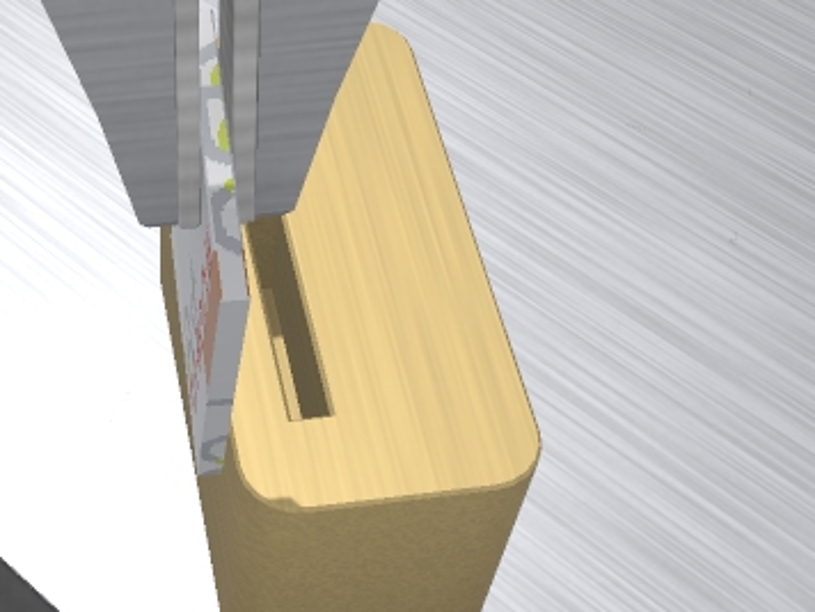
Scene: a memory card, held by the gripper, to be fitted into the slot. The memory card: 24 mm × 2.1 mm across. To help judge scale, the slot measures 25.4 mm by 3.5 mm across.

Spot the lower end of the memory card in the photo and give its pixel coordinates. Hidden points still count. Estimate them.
(195, 352)

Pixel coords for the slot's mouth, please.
(285, 305)

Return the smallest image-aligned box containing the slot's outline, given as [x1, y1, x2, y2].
[244, 203, 330, 417]

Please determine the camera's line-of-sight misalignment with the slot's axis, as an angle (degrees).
39.5 deg

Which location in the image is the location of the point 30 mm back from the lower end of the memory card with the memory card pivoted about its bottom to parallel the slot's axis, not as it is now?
(202, 101)

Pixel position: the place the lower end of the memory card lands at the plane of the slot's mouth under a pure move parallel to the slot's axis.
(194, 368)

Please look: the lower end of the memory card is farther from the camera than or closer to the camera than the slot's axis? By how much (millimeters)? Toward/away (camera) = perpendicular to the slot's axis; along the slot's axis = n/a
closer, 8.0 mm

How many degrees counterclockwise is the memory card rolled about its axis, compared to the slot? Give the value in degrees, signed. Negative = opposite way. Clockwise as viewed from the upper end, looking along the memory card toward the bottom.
-2.4

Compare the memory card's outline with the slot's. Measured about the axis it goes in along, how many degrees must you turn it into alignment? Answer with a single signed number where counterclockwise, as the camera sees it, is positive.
+2.4 degrees

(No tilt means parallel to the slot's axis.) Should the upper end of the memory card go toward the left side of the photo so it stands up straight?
Yes

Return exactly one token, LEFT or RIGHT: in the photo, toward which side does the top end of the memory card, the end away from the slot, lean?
RIGHT

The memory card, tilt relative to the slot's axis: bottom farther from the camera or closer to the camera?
farther
